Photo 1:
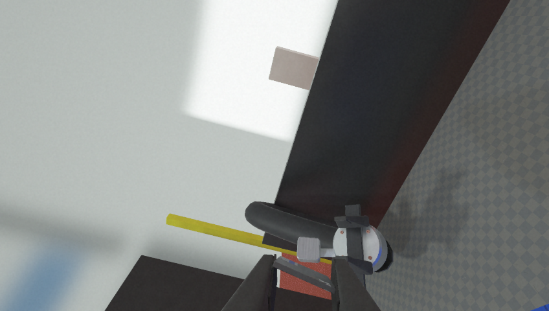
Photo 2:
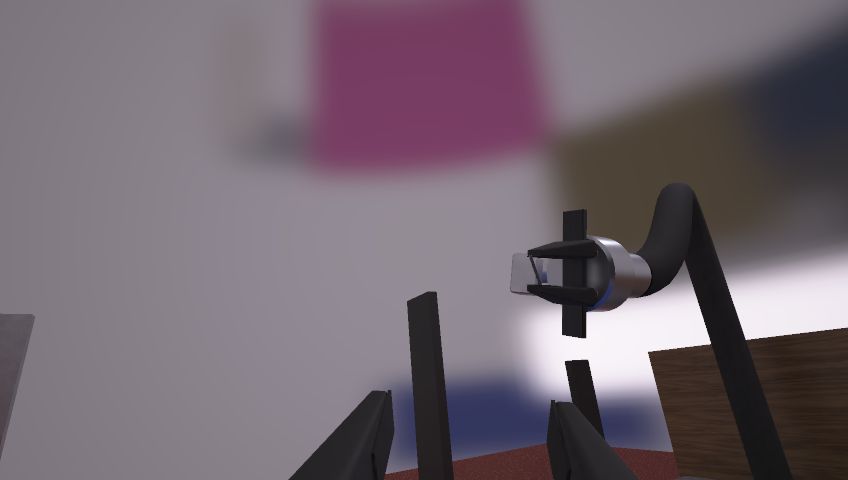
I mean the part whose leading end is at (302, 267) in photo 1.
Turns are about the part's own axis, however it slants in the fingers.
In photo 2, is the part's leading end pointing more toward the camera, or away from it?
Toward
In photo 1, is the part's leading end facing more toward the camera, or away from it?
Away
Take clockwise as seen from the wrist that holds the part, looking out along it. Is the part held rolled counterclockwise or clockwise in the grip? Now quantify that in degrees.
19.0° clockwise
